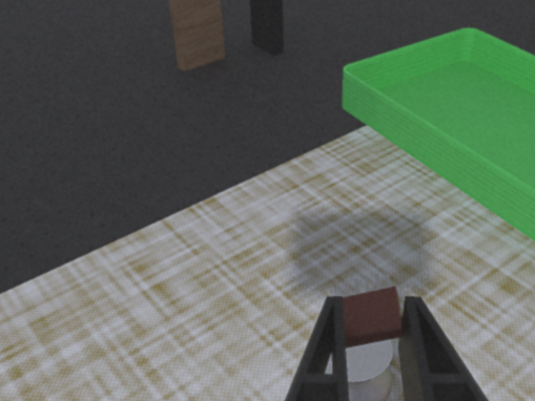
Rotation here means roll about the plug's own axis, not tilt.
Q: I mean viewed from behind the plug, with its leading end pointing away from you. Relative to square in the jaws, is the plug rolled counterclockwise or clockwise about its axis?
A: Counterclockwise
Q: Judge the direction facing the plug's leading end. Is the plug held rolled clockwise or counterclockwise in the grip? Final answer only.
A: Clockwise
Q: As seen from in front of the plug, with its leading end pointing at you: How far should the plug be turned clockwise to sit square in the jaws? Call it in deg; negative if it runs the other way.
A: -18
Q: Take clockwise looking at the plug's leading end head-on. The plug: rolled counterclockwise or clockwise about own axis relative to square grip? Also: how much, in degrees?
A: Clockwise, 18 deg
